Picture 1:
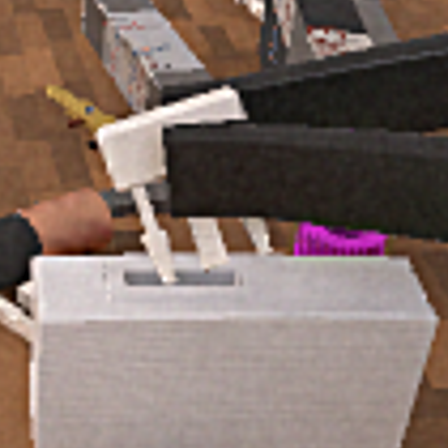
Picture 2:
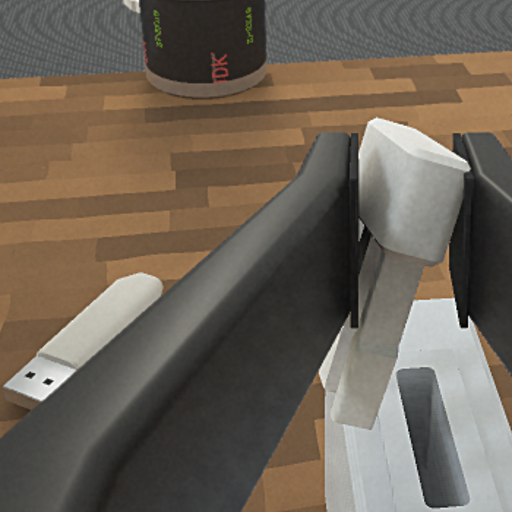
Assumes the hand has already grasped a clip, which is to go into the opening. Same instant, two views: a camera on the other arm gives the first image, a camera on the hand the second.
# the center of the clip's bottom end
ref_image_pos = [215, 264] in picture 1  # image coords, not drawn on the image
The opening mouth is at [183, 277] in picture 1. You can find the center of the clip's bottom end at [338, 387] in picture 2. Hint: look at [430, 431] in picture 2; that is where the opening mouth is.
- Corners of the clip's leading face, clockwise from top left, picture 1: [162, 278], [266, 244], [270, 251], [164, 285]
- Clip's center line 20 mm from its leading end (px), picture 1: [189, 183]
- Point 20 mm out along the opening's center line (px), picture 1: [191, 208]
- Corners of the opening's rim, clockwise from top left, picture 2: [394, 369], [433, 366], [472, 505], [426, 509]
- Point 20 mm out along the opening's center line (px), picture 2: [438, 332]
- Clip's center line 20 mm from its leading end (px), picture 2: [379, 257]
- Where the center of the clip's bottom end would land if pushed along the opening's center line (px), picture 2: [337, 457]
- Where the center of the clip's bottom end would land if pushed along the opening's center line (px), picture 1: [209, 314]
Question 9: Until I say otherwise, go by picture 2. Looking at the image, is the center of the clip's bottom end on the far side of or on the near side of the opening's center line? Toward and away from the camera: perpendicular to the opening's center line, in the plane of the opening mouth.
Near side
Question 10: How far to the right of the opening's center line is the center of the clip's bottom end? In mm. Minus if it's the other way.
-14
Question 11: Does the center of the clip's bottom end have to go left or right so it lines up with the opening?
Right
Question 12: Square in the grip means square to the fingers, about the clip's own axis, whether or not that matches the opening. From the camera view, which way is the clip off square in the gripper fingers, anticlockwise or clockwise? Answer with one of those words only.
anticlockwise
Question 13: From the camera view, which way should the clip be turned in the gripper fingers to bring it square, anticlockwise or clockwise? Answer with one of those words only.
clockwise
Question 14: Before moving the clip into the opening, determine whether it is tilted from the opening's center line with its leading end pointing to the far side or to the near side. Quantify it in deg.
24° to the near side
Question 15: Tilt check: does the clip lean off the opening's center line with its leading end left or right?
Left
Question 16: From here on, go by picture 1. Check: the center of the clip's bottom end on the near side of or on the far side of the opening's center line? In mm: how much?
14 mm to the near side
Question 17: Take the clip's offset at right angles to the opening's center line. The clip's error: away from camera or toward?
Toward the camera.
